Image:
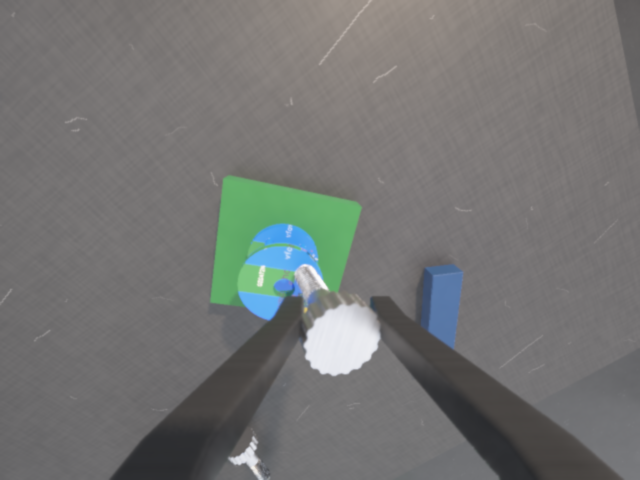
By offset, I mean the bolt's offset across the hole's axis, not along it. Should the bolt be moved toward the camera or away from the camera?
away from the camera
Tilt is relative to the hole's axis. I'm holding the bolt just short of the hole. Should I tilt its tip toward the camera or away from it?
Toward the camera.
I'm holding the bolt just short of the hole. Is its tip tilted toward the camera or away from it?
Away from the camera.
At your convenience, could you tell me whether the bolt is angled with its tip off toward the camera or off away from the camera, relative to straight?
Away
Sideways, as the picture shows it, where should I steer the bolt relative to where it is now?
Further left
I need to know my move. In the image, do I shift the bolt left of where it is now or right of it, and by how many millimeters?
Left of it, 11.7 mm
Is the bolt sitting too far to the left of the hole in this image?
No
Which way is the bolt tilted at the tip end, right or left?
Left
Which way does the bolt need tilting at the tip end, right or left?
Right
